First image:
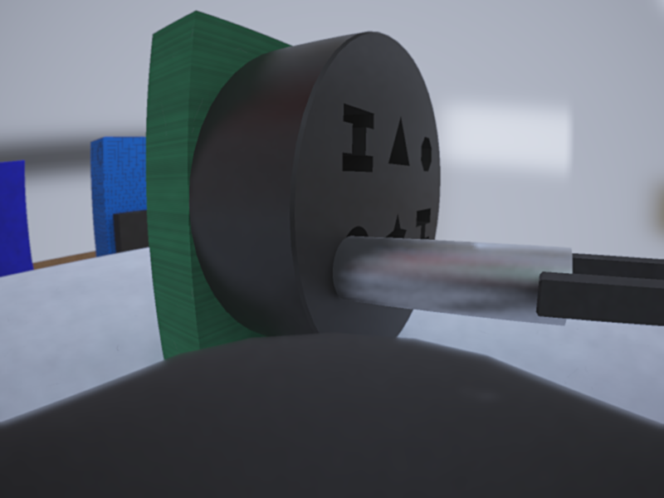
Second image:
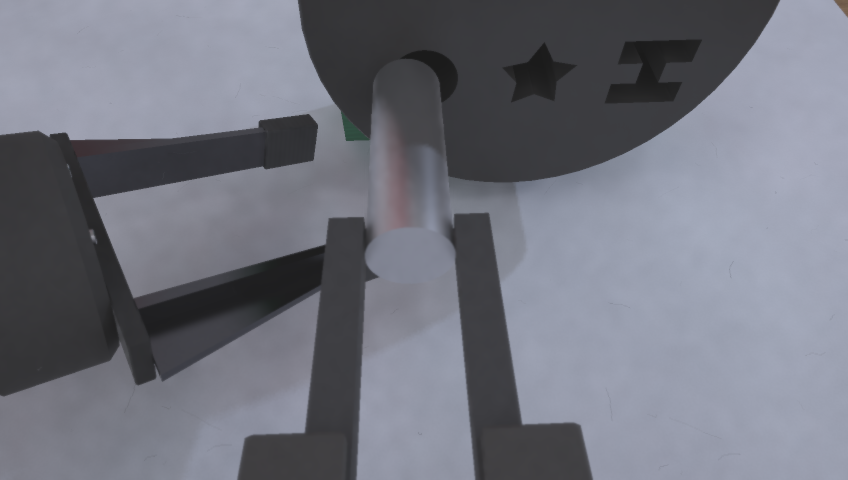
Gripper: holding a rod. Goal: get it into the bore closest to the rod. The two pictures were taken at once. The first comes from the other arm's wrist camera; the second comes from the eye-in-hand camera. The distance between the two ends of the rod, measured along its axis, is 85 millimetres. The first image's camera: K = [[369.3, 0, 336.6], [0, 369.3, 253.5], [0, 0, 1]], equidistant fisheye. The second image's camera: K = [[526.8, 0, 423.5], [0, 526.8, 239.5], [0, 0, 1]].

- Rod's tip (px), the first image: (349, 268)
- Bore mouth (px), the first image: (356, 257)
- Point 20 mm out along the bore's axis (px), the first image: (399, 264)
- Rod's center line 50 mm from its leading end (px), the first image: (470, 278)
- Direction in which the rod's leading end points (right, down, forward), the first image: [-0.85, -0.06, 0.52]
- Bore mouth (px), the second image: (423, 80)
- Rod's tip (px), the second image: (406, 89)
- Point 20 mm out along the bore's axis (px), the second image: (425, 114)
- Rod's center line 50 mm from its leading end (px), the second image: (408, 174)
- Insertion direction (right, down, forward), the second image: [-0.04, -0.81, 0.59]
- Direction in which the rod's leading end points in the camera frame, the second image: [-0.03, -0.76, 0.65]
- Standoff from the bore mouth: 1 mm
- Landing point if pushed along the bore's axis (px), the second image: (406, 87)
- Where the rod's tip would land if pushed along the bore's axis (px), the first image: (347, 267)

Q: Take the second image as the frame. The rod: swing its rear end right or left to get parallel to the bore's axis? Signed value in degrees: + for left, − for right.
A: 0

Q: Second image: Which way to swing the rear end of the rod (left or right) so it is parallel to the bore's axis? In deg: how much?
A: 0 degrees

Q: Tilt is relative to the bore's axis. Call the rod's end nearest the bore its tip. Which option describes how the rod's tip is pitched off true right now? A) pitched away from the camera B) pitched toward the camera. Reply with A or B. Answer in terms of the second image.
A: A

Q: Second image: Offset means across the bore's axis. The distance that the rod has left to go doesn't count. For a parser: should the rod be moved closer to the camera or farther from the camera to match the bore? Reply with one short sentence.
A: It should be moved closer to the camera.
